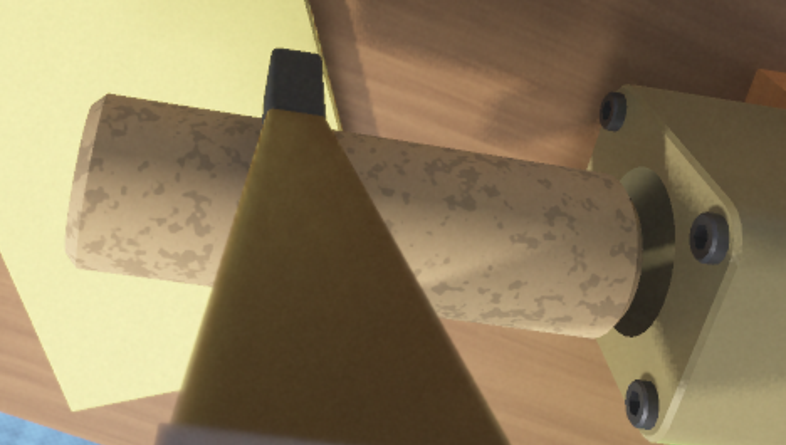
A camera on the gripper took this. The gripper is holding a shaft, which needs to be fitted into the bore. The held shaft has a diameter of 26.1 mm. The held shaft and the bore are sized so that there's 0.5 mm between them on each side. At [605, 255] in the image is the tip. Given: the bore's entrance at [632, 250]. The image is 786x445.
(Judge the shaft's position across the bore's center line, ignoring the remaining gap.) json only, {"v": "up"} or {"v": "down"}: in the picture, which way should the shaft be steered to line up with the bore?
{"v": "up"}
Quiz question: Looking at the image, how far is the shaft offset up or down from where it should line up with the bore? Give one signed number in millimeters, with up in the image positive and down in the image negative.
-1.4 mm
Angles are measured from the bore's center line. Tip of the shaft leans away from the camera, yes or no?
Yes
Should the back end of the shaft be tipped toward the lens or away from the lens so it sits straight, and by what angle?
Away from the lens, 4°
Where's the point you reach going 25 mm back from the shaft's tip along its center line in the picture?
[456, 233]
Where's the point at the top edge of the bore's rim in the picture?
[640, 167]
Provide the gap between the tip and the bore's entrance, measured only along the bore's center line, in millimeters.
4.6
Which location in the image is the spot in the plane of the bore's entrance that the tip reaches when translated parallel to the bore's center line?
[633, 259]
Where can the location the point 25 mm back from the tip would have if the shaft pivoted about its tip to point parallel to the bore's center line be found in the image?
[453, 232]
